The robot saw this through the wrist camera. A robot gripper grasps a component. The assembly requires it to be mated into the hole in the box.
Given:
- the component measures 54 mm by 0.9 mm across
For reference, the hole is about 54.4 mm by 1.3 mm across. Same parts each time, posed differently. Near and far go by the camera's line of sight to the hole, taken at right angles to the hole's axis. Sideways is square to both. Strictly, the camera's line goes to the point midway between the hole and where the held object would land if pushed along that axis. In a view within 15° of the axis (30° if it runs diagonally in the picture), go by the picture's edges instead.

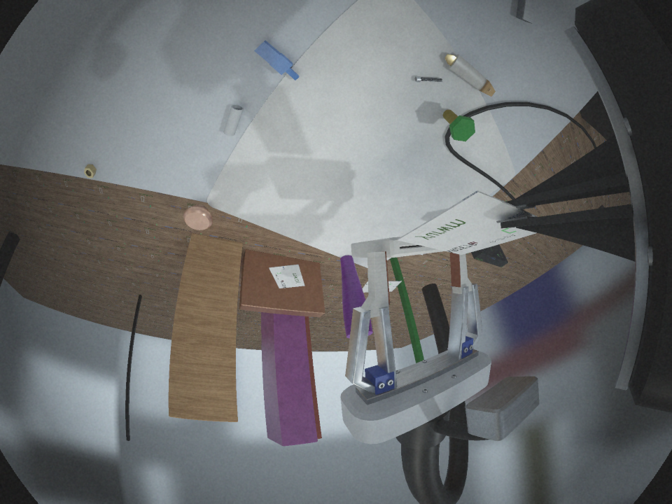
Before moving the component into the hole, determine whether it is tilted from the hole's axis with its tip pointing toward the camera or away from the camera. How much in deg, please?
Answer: Away, 12°
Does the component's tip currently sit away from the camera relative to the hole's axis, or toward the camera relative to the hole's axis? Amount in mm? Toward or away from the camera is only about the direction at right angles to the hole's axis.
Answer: Toward, 8 mm
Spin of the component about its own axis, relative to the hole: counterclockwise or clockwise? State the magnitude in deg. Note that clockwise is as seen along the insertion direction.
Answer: Clockwise, 17°

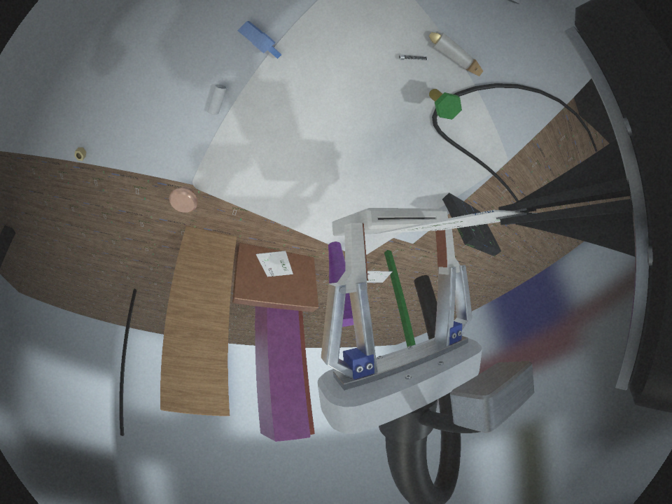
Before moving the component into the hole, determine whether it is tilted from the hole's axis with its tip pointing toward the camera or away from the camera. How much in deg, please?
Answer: Away, 1°
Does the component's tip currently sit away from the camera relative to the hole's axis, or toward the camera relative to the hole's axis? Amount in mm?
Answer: Toward, 6 mm
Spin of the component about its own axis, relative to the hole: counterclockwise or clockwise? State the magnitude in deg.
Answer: 0°

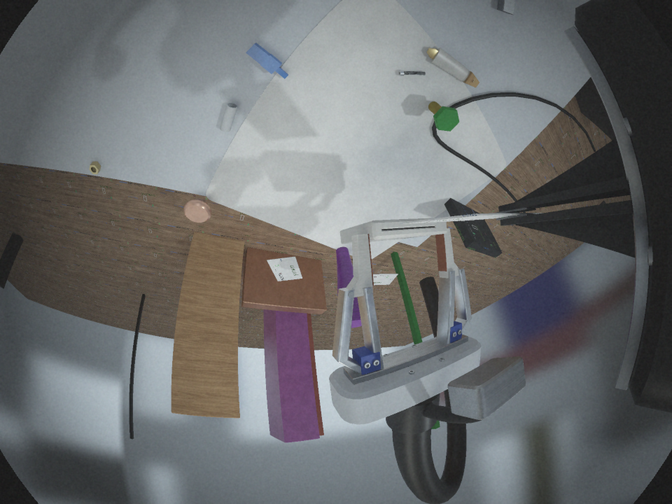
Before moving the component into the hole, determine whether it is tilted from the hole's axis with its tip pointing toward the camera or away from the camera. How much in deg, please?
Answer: Away, 15°
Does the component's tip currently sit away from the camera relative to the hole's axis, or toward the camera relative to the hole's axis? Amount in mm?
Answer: Away, 2 mm
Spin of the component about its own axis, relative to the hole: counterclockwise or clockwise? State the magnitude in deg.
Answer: 0°

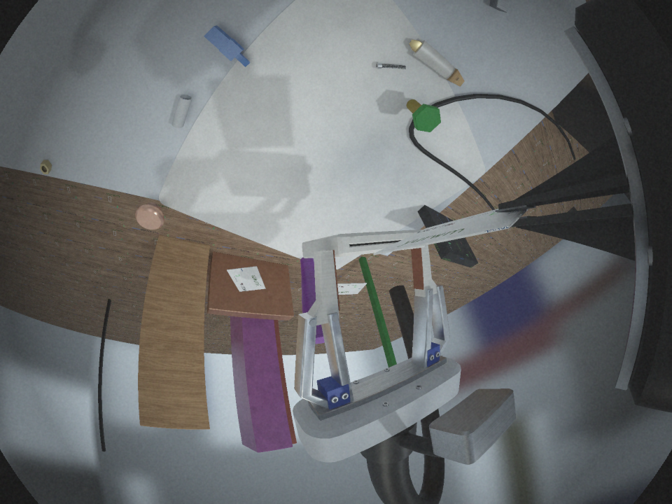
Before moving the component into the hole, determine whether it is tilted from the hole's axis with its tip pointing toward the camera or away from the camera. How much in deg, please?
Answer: 0°
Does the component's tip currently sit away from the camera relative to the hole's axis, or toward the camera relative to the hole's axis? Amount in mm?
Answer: Away, 8 mm
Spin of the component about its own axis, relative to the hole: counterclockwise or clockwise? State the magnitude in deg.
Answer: Counterclockwise, 15°

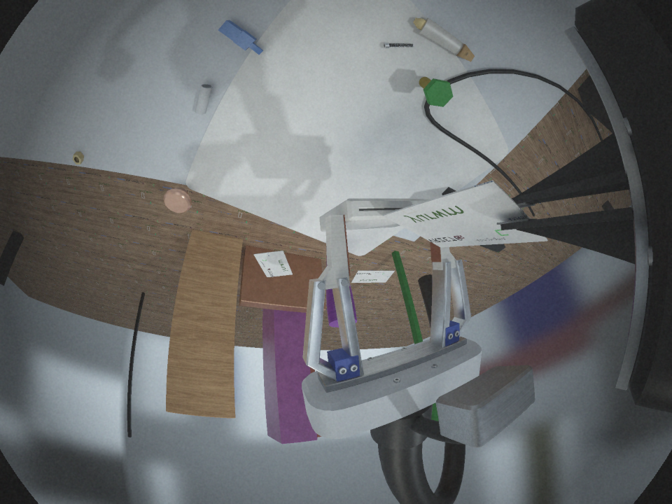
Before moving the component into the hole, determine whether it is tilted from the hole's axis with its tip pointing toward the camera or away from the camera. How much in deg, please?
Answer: 0°
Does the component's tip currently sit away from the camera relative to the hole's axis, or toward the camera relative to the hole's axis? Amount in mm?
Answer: Away, 9 mm
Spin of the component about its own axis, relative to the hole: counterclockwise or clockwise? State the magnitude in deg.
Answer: Clockwise, 27°

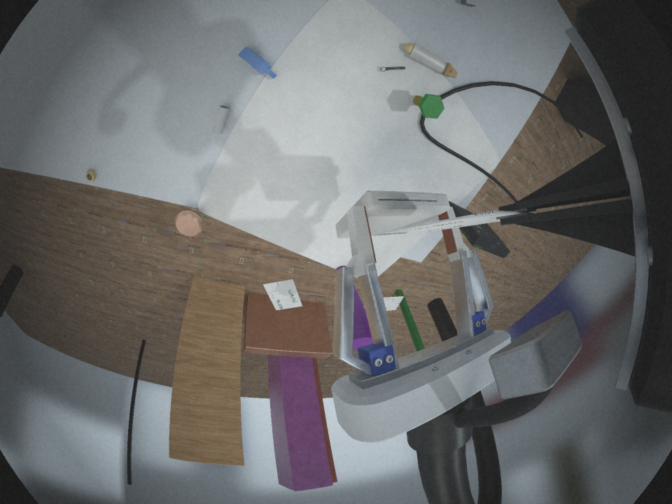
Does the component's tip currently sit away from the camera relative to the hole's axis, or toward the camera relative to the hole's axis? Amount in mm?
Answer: Toward, 16 mm
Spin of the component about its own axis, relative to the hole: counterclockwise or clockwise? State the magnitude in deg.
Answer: 0°
